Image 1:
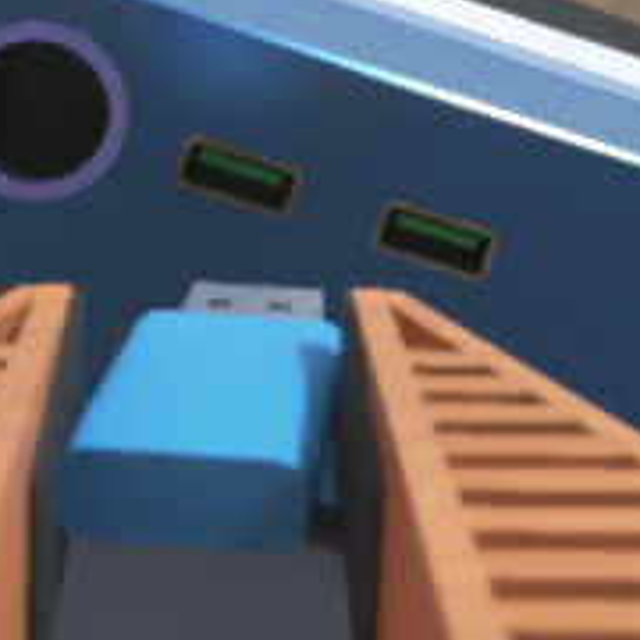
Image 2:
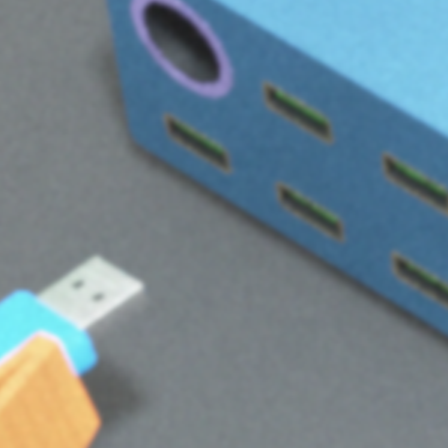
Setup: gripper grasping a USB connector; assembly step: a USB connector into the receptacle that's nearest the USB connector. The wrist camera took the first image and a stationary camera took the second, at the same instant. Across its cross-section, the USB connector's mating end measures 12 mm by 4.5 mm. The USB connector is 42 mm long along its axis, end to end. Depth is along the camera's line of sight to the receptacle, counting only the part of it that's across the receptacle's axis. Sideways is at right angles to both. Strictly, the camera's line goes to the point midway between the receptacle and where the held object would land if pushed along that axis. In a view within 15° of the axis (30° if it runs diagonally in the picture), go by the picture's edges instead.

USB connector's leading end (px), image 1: [257, 309]
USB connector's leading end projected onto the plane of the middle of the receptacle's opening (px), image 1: [252, 177]
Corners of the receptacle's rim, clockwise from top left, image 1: [192, 140], [297, 174], [282, 213], [178, 180]
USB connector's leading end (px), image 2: [123, 281]
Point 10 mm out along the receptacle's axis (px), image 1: [238, 204]
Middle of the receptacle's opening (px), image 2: [297, 112]
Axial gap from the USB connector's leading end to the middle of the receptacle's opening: 40 mm
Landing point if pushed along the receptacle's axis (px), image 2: [305, 115]
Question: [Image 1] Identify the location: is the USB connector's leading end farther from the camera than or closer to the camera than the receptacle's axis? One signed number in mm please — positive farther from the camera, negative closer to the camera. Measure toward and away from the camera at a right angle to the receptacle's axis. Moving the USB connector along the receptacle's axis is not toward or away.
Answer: 0
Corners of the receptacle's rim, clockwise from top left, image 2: [265, 83], [327, 120], [330, 141], [268, 104]
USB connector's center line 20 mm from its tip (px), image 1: [226, 387]
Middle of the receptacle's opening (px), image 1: [237, 177]
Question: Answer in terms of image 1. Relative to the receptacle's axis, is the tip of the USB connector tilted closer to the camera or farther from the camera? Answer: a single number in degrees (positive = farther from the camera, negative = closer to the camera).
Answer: +3
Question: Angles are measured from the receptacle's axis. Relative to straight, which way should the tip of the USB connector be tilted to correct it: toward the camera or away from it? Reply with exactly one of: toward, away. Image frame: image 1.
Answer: toward
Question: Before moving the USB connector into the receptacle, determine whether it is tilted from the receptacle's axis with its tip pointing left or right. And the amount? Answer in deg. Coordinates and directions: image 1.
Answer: 8° right
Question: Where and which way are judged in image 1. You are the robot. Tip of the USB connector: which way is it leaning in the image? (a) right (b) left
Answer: a
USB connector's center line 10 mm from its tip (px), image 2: [69, 318]
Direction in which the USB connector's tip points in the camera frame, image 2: [0.71, -0.54, 0.45]
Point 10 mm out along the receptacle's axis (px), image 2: [254, 152]
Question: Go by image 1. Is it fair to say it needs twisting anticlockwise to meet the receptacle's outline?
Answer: No
